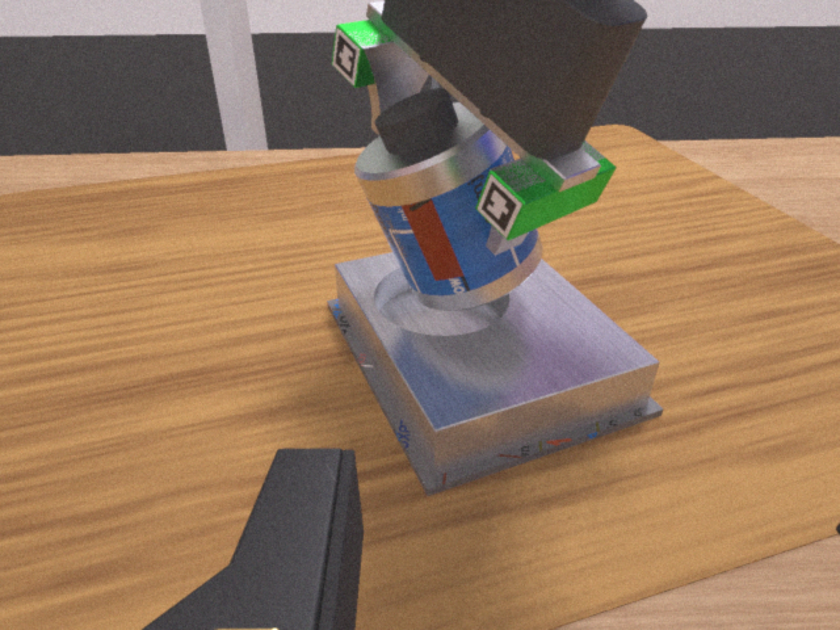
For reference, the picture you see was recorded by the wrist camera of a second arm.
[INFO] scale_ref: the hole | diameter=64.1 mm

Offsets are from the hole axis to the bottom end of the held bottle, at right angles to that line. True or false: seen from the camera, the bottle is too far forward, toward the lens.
True

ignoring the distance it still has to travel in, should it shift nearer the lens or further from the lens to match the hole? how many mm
further from the lens, 3.7 mm

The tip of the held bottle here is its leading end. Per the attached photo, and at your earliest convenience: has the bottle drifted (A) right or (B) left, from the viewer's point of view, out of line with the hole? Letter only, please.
A

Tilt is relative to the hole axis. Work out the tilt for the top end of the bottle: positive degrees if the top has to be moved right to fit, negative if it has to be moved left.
+22°

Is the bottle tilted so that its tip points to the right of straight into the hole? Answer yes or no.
yes

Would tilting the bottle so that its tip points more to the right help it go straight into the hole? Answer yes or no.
no
